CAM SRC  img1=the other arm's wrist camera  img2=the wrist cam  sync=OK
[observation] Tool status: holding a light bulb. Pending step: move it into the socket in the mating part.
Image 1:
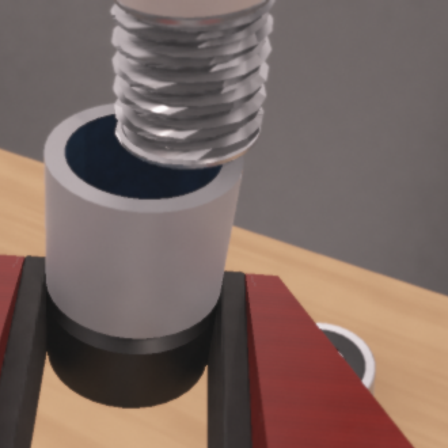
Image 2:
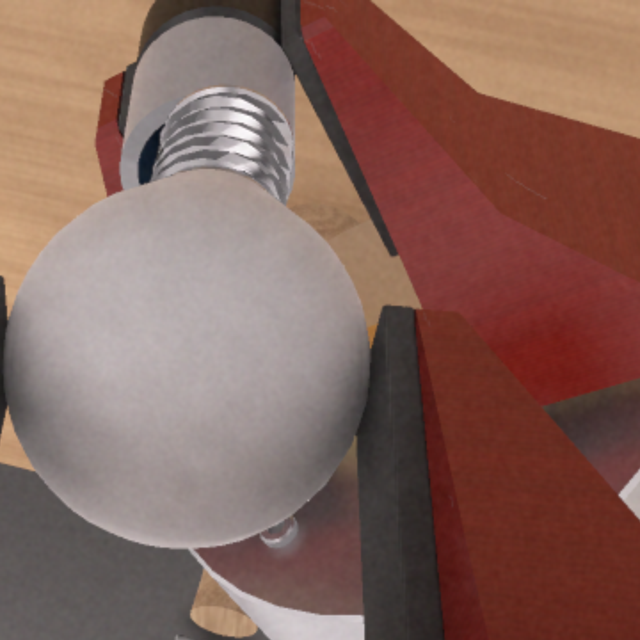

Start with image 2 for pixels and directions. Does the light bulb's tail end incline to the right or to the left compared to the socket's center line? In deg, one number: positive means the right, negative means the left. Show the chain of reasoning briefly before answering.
Leading end at (228, 141)
30 mm back along its center line: (180, 391)
If it were straight, that would be at (212, 382)
The difference has a component of 31.3 px to the left
At about 13.8 px/mm, that's 31.3 / 13.8 = 2.3 mm
Its tail end leans asin(2.3 / 30) = 4° that way, so its leading end points to the right
Answer: -4
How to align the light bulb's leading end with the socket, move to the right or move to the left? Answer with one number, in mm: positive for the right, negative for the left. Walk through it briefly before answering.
Leading end at (228, 141), socket at (206, 173)
Gap along the axis ≈ 0.6 mm
Pushed straight in, it lands at (228, 136)
Its miss has a component of 18.8 px to the right
Scale that way ≈ 11.1 px/mm
Offset = 18.8 / 11.1 = 1.7 mm
Answer: -1.7
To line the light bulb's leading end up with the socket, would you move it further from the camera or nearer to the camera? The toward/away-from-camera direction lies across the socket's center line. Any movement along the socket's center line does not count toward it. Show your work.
Image 2: leading end at (228, 141), socket at (206, 173)
Image 1: leading end at (188, 132), socket at (143, 152)
Let g be the gap along the axis, d the offset away from image 2's camera, and s the offset to the right in image 2
s ≈ 1.7 mm
In image 2 it looks -2.9 mm out along the axis: 0.57 g + 0.82 d - 0.01 s = -2.9
In image 1 it looks 1.8 mm out along the axis: 0.85 g - 0.45 d - 0.27 s = 1.8
Solving: g = 0.6 mm, d = -3.9 mm
Answer: Further
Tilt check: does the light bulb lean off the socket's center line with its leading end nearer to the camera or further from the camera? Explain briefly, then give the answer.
Leading end at (228, 141)
30 mm back along its center line: (180, 391)
If it were straight, that would be at (212, 382)
The difference has a component of 11.7 px further from the camera
At about 9.71 px/mm, that's 11.7 / 9.71 = 1.2 mm
Its tail end leans asin(1.2 / 30) = 2° that way, so its leading end points nearer to the camera
Answer: Nearer
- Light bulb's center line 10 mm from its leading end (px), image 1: (191, 9)
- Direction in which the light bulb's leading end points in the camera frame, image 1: [0.06, 0.68, 0.73]
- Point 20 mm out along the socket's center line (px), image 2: (194, 321)
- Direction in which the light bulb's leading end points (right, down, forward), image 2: [0.18, -0.80, 0.57]
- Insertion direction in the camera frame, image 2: [0.10, -0.79, 0.61]
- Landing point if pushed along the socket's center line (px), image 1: (187, 139)
